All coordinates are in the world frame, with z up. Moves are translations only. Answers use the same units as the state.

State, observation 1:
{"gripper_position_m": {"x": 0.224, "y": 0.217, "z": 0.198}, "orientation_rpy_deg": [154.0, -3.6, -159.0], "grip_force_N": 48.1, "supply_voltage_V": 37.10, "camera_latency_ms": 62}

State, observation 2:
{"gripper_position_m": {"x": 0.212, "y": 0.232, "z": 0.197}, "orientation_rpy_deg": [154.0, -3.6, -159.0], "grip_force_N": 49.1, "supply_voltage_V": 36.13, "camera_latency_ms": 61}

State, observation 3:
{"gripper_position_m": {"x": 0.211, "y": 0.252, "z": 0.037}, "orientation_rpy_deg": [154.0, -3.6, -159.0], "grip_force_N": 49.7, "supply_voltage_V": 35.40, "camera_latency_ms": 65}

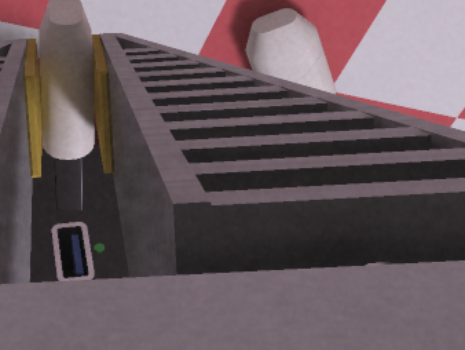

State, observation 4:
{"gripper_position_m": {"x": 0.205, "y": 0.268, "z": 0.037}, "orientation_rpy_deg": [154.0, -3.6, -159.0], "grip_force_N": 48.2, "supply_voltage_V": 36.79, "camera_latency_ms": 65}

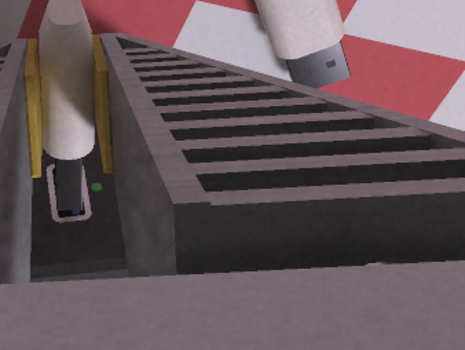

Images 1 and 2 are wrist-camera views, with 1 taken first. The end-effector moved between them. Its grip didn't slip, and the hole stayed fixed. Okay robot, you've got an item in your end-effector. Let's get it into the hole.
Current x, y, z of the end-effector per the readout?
{"x": 0.205, "y": 0.268, "z": 0.037}
